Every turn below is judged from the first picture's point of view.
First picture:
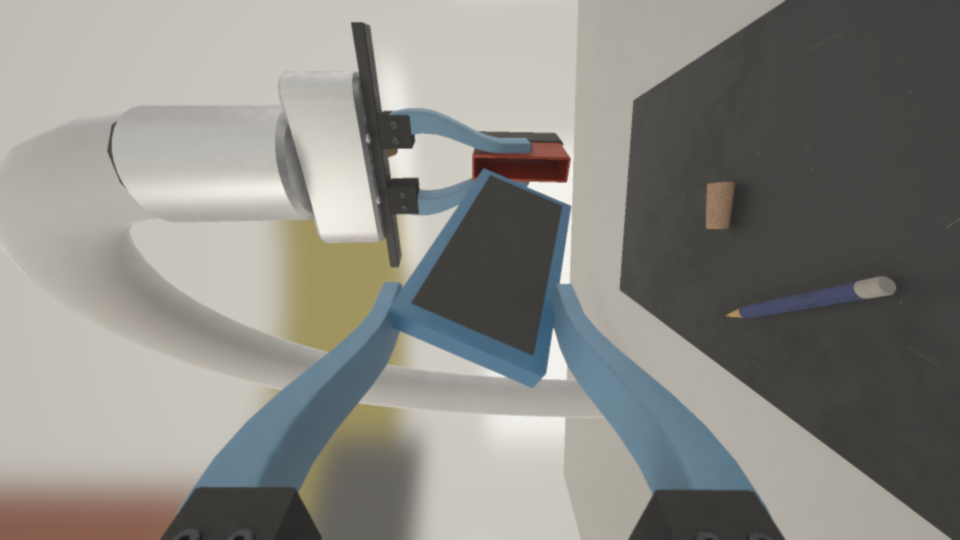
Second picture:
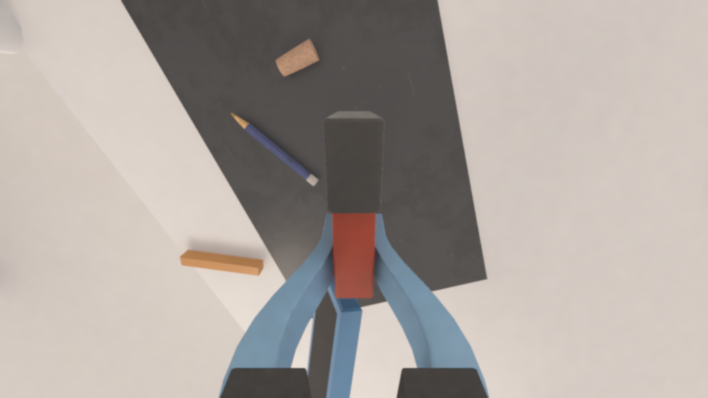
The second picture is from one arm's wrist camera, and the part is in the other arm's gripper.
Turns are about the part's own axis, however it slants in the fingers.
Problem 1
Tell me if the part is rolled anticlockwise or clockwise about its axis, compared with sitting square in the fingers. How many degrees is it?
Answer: clockwise, 16°
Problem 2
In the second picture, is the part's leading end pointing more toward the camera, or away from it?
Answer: toward
